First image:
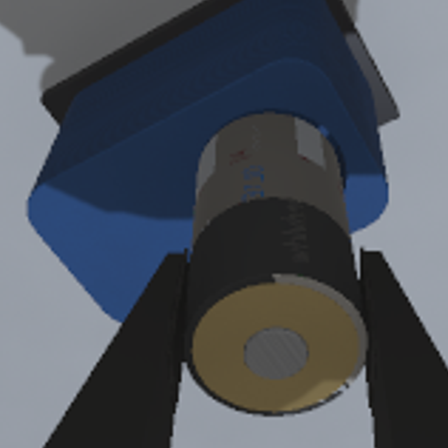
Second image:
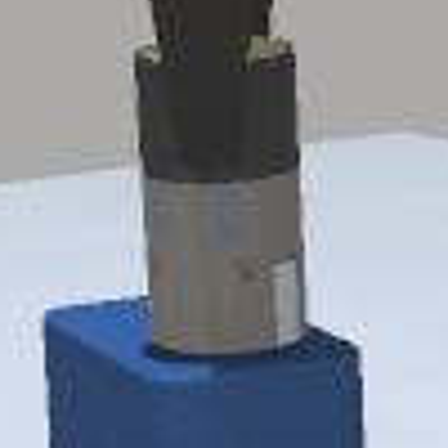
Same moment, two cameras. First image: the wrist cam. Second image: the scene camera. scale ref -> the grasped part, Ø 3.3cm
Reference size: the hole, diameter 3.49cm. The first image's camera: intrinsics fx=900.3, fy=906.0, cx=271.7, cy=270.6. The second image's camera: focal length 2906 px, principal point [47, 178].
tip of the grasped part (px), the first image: [268, 177]
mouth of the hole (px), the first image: [272, 176]
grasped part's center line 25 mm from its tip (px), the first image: [271, 237]
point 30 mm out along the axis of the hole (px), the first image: [270, 249]
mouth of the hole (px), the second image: [223, 346]
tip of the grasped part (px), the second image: [229, 334]
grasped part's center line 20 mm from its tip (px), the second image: [224, 241]
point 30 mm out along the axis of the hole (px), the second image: [216, 206]
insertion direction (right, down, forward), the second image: [0.06, 0.99, 0.16]
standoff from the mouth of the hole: 2 mm
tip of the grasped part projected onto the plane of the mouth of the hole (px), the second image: [229, 345]
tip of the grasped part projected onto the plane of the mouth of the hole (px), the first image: [268, 172]
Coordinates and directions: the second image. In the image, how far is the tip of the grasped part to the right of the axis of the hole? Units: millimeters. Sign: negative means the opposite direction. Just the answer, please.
1
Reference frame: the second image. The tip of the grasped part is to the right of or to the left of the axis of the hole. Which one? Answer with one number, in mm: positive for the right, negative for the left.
1
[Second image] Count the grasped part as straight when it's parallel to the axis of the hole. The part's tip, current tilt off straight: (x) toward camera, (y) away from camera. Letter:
y
